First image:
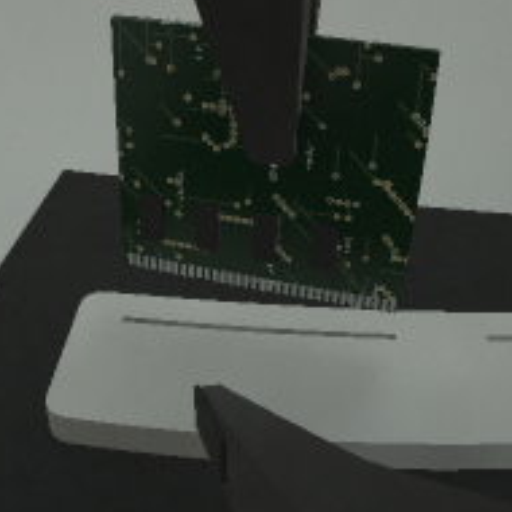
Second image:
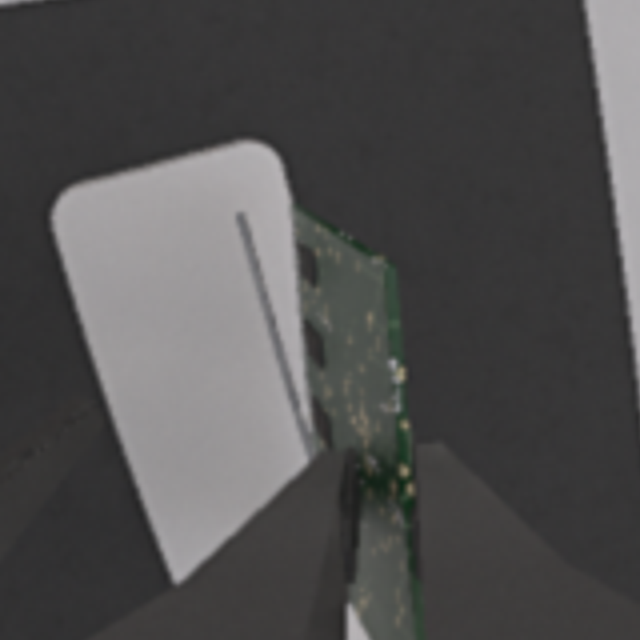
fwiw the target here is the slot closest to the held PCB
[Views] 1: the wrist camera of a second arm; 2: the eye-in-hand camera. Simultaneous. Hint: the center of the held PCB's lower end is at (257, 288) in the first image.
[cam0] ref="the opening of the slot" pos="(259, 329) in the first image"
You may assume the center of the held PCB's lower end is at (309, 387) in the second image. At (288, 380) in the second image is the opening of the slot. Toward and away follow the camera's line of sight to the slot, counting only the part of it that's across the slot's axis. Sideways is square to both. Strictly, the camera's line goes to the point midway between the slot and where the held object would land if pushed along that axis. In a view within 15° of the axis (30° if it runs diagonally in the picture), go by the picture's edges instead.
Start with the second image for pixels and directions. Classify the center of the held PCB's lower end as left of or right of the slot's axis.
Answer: right
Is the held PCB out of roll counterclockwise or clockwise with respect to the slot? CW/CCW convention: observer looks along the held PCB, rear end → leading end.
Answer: clockwise
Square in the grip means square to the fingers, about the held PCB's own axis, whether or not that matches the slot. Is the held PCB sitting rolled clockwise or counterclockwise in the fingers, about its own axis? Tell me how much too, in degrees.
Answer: 0°
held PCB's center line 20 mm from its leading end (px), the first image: (261, 221)
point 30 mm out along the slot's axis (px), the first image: (266, 234)
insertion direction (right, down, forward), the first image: [0.04, 0.89, 0.44]
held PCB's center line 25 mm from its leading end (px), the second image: (339, 429)
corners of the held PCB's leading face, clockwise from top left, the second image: (290, 212), (298, 211), (330, 546), (322, 547)
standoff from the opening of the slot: 11.7 mm
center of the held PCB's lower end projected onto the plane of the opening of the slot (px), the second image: (298, 371)
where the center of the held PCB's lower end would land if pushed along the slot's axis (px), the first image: (254, 323)
